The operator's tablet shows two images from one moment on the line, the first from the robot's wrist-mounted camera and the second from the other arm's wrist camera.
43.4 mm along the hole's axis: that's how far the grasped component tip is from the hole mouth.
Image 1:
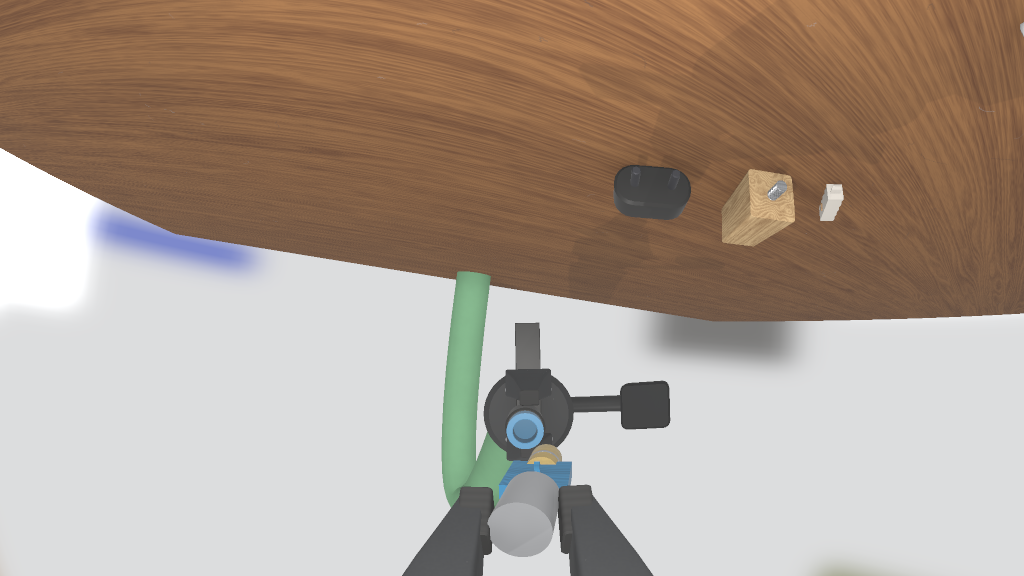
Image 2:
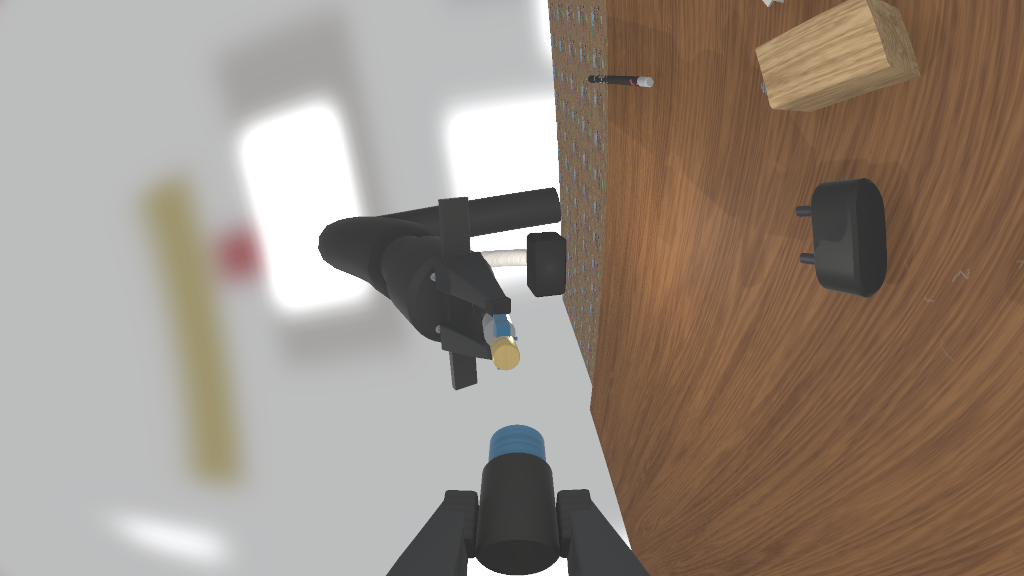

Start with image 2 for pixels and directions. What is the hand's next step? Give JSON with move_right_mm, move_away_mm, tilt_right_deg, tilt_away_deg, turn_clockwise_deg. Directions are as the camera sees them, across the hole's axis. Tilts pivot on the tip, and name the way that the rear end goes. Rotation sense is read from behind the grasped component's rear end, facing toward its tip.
{"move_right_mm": 4.3, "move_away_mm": 7.6, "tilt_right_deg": 7, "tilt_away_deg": -10, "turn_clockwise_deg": 0}
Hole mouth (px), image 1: [525, 431]
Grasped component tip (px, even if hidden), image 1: [546, 458]
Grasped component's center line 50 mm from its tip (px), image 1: [523, 521]
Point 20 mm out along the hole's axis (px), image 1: [525, 437]
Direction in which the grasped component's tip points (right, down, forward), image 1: [0.20, 0.10, 0.98]
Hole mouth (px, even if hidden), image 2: [517, 445]
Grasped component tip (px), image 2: [506, 357]
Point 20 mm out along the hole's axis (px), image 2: [516, 407]
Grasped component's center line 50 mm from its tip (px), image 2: [497, 324]
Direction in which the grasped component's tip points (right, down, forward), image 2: [0.11, 0.18, -0.98]
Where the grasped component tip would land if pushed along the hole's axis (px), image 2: [503, 427]
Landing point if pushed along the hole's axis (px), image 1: [541, 439]
